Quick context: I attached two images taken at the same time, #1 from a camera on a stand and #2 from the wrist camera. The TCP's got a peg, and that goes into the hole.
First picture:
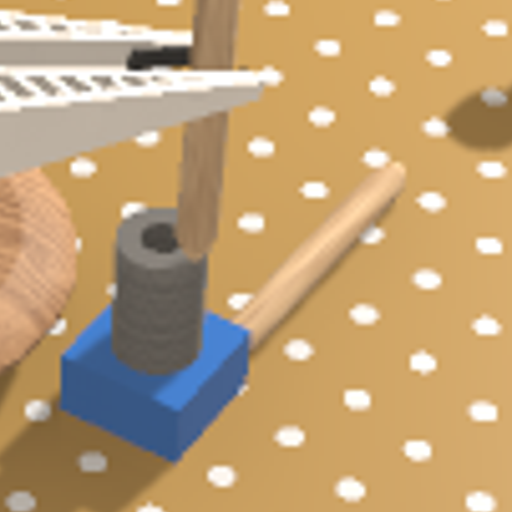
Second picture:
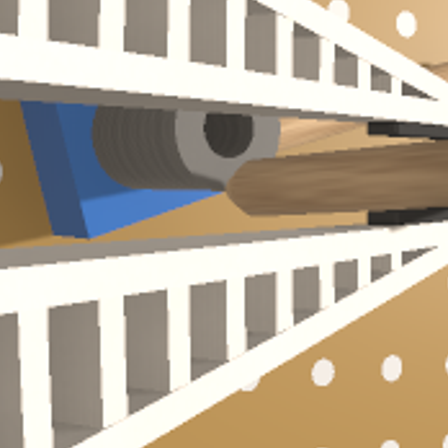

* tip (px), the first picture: [194, 255]
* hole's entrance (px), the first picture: [162, 238]
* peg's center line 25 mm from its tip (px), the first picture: [203, 158]
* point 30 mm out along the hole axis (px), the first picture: [169, 129]
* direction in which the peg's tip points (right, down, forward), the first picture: [-0.04, 0.78, 0.63]
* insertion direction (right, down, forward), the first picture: [-0.02, 0.72, 0.70]
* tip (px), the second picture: [235, 189]
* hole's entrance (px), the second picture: [229, 128]
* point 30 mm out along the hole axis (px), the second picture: [340, 122]
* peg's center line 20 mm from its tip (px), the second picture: [315, 183]
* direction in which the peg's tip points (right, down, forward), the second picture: [-0.77, 0.05, 0.64]
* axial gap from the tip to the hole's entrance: 1.9 mm
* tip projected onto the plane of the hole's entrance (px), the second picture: [229, 189]
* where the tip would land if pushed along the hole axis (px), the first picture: [194, 261]

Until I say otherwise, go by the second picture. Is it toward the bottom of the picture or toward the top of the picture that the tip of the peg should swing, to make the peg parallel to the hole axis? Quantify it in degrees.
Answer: up, 3°

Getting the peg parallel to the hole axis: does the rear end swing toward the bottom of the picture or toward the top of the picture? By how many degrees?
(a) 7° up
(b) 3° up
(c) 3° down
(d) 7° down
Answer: c

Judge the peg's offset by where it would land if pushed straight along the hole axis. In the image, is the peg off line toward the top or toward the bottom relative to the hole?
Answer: Toward the bottom

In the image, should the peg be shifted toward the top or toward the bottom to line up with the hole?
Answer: Toward the top

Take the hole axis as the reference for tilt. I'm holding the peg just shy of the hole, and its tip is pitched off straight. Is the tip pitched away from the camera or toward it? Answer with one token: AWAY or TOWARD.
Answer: TOWARD

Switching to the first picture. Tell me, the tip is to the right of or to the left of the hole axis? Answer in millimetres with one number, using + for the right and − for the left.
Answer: +7.0
